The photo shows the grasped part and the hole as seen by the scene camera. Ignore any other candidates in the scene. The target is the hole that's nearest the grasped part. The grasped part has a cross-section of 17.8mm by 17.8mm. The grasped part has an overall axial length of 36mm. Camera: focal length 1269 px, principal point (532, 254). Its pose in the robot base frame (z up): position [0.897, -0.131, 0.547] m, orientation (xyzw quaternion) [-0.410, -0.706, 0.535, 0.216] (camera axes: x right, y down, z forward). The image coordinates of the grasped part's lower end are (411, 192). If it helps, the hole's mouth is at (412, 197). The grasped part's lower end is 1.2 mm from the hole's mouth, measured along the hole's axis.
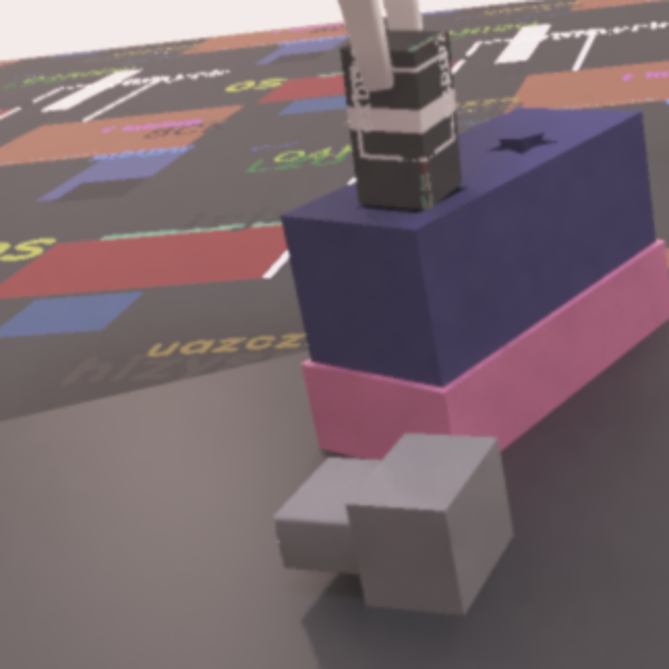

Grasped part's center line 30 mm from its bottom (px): (397, 65)

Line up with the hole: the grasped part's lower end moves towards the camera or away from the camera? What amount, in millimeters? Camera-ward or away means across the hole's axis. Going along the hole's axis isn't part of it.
0 mm

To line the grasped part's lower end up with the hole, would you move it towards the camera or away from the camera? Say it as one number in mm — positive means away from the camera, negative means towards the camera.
0

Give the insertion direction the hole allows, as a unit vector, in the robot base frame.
[0.00, 0.00, -1.00]

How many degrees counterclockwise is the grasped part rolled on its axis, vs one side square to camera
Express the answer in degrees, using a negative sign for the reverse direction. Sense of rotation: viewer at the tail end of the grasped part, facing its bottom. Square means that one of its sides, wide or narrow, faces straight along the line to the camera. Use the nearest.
-28.1

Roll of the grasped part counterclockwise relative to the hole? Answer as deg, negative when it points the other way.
13.7

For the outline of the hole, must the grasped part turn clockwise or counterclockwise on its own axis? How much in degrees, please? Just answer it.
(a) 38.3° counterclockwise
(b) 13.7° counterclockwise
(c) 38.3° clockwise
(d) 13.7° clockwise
d
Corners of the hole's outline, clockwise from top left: (355, 207), (408, 182), (468, 187), (417, 213)

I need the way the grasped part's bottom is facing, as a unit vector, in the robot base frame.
[0.00, -0.09, -1.00]

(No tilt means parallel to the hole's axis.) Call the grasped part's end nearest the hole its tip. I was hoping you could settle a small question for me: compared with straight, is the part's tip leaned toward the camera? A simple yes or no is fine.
No

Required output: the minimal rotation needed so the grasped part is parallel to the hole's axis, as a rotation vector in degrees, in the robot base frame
[5, 0, 0]

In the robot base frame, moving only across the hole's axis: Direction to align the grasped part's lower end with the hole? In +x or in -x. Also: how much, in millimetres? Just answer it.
0 mm

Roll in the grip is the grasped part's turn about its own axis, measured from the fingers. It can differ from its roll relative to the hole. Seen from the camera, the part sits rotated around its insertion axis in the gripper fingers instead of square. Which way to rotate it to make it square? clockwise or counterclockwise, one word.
counterclockwise

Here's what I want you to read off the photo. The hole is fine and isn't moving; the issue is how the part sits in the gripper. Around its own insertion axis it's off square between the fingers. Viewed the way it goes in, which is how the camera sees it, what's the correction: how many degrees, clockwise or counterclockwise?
6.3 degrees counterclockwise
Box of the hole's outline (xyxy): [355, 182, 468, 213]

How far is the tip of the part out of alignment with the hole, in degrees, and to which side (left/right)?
3.8 degrees, left

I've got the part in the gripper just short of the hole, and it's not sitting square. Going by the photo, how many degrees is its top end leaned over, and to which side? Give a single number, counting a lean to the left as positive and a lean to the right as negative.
-3.8°
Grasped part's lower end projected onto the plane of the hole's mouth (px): (411, 197)
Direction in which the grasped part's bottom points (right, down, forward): [0.06, 0.92, 0.39]
